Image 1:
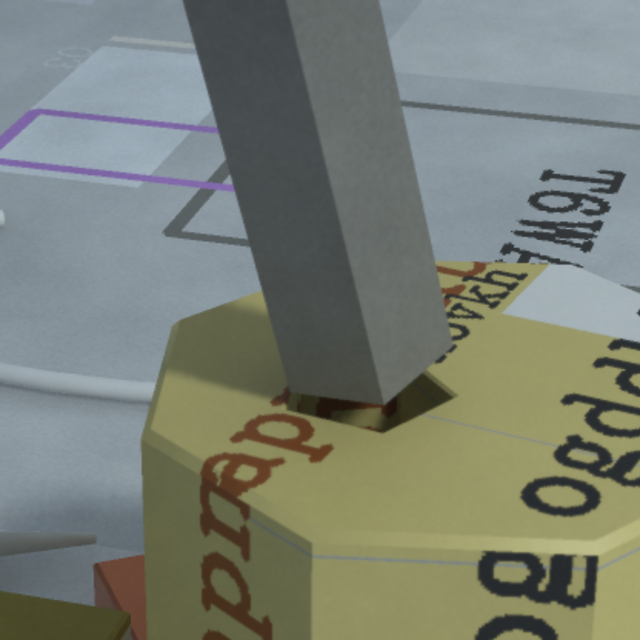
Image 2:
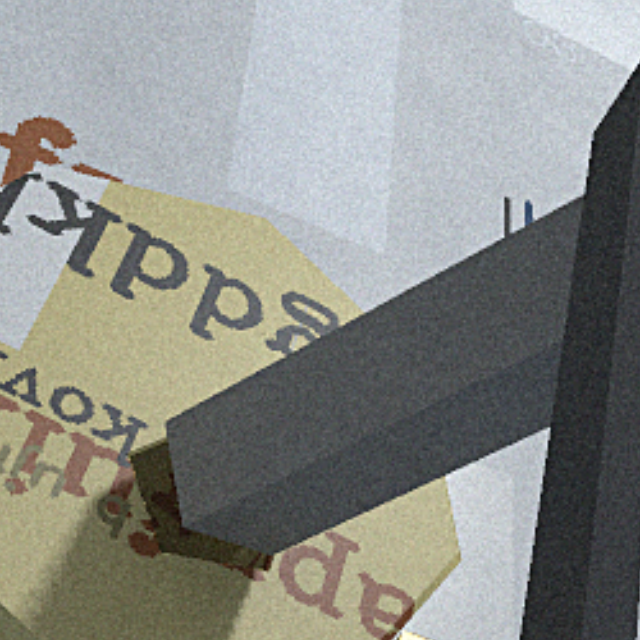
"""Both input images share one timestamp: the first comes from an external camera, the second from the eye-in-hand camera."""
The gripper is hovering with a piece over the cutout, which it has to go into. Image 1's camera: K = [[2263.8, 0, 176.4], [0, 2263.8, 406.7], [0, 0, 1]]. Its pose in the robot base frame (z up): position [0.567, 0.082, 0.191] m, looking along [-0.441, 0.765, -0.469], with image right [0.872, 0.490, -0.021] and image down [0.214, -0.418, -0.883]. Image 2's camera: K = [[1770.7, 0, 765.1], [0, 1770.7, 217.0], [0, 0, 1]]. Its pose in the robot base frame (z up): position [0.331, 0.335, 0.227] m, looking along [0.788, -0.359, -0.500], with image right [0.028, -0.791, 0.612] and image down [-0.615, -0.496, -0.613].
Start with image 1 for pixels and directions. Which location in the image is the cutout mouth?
(365, 389)

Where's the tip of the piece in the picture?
(365, 353)

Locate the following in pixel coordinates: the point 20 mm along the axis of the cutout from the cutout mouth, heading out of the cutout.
(368, 231)

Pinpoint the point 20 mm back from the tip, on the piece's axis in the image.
(331, 212)

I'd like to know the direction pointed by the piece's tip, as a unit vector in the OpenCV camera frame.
[0.24, 0.76, 0.60]

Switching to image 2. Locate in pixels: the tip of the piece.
(234, 473)

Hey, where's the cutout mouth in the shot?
(214, 495)

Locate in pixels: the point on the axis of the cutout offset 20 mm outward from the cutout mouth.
(298, 397)

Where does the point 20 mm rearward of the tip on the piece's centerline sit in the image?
(354, 412)

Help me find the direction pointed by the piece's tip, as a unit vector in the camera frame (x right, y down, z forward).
[-0.79, 0.39, 0.47]

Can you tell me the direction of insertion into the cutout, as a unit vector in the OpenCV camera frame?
[-0.61, 0.61, 0.50]

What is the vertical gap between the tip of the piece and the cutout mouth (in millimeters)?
4.7 mm

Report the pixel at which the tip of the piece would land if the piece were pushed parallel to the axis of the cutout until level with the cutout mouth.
(215, 495)

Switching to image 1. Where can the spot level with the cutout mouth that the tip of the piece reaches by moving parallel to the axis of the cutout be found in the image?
(365, 389)

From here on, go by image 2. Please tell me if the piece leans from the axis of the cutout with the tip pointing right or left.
left

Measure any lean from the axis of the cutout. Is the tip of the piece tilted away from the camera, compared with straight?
Yes
